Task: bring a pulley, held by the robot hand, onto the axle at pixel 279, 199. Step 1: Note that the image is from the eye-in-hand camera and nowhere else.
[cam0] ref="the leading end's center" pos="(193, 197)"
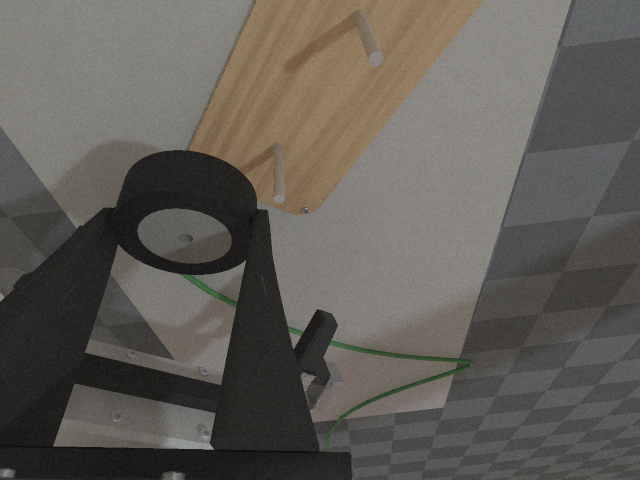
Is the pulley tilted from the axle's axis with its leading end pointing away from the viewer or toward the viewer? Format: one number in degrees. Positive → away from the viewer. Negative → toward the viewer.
-6

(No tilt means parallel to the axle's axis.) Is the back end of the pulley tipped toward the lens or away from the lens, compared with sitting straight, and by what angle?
Away from the lens, 6°

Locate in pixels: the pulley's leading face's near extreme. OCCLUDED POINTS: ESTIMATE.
(191, 149)

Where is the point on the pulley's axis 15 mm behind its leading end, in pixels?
(187, 230)

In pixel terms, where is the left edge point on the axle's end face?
(273, 198)

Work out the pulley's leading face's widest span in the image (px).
134 px

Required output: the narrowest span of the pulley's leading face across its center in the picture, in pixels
85 px

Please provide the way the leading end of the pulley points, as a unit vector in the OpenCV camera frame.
[-0.05, -0.80, 0.60]

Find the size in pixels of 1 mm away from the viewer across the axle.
2.0

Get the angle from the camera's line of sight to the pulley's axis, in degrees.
49°

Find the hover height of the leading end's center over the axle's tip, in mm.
3 mm

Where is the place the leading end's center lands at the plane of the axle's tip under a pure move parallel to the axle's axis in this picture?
(194, 192)

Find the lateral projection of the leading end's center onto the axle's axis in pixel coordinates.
(279, 204)
